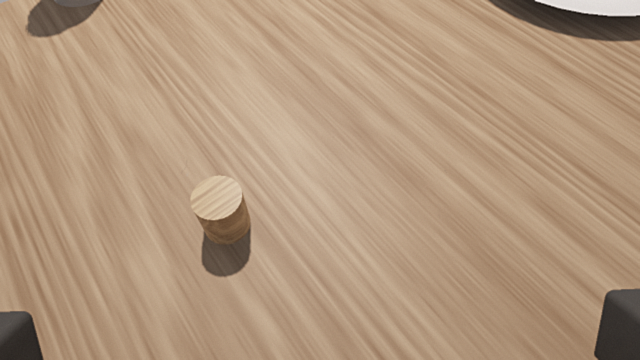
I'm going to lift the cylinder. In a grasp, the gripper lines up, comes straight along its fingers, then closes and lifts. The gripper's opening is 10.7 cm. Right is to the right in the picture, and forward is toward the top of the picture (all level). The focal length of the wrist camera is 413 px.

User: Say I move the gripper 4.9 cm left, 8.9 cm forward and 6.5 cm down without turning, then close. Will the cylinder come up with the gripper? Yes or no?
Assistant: No
